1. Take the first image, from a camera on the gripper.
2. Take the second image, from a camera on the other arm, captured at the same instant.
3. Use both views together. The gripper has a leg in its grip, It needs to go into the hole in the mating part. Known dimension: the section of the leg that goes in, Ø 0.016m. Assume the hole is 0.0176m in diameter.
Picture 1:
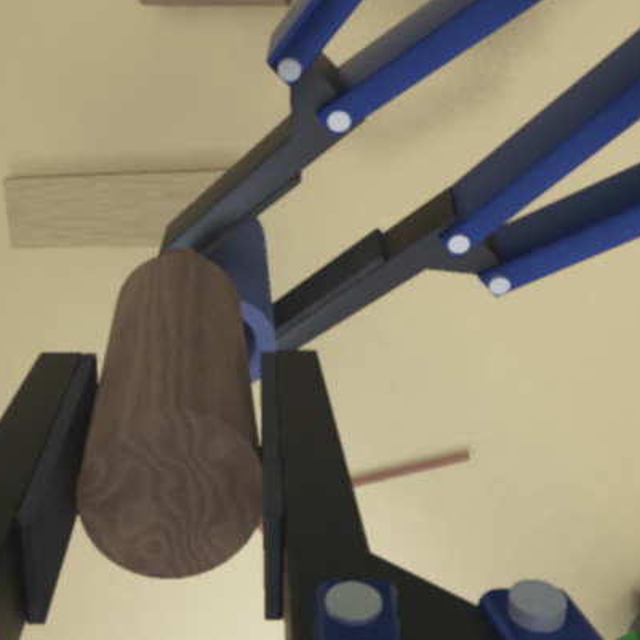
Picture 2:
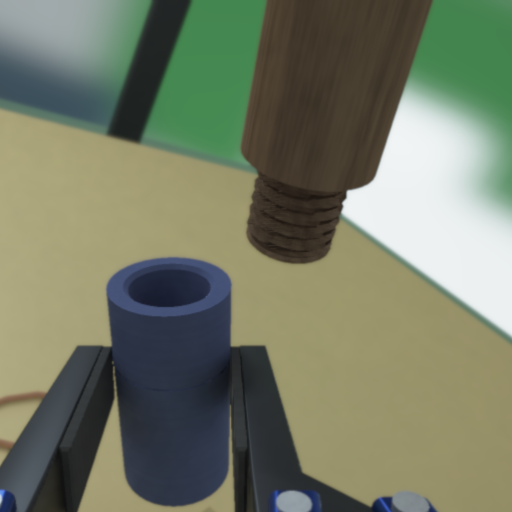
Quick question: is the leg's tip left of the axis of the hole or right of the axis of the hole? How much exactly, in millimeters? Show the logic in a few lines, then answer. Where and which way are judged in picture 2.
Tip at [287, 240], hole at [169, 283]
Gap along the axis ≈ 15.5 mm
Pushed straight in, it lands at [283, 313]
Its miss has a component of 113.7 px right
Scale that way ≈ 4.94 px/mm
Offset = 113.7 / 4.94 = 23.0 mm
Answer: 23.0 mm right
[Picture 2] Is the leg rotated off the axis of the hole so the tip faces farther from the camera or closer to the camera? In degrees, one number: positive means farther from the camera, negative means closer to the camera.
10
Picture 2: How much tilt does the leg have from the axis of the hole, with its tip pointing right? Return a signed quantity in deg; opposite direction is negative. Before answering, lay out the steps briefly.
Tip at [287, 240]
30 mm back along its center line: [328, 75]
If it were straight, that would be at [298, 65]
The difference has a component of 26.3 px right
At about 6.53 px/mm, that's 26.3 / 6.53 = 4.0 mm
Its tail end leans asin(4.0 / 30) = 8° that way, so its tip points left
Answer: -8
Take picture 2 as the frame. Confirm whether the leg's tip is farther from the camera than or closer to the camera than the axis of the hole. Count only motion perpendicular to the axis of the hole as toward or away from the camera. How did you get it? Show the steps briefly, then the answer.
Picture 2: tip at [287, 240], hole at [169, 283]
Picture 1: tip at [179, 285], hole at [217, 346]
Let g be the gap along the axis, d the offset away from picture 2's camera, and s the offset to the right in picture 2
s ≈ 23.0 mm
In picture 2 it looks 7.0 mm out along the axis: 0.88 g + 0.47 d - 0.05 s = 7.0
In picture 1 it looks -7.6 mm across the axis (right is positive): -0.72 d - 0.7 s = -7.6
Solving: g = 15.6 mm, d = -11.8 mm
Answer: closer
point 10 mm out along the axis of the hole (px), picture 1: [217, 372]
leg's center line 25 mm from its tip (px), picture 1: [177, 328]
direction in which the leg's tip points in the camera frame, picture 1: [-0.10, -0.23, 0.97]
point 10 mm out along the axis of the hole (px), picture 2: [167, 240]
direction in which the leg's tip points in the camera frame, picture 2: [-0.13, 0.79, 0.60]
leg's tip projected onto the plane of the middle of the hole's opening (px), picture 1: [182, 249]
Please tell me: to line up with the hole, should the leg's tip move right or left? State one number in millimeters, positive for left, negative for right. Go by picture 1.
-8.5
